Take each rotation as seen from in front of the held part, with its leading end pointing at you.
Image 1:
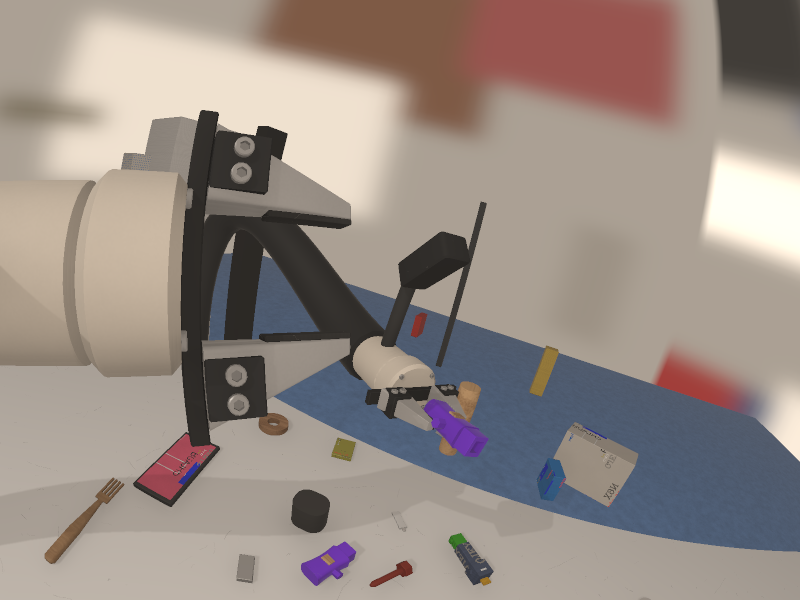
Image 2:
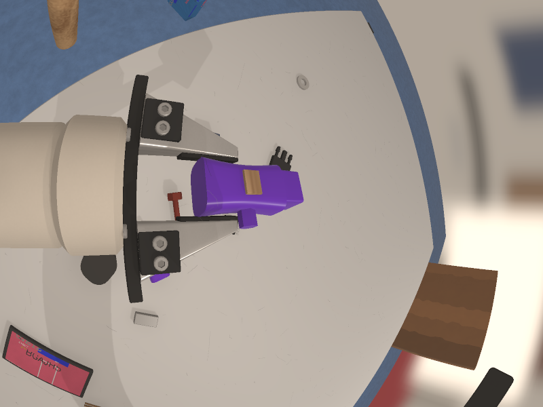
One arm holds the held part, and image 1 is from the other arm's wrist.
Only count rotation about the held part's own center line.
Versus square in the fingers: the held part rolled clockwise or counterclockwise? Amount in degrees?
Clockwise, 16.4 degrees
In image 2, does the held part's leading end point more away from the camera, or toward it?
Away
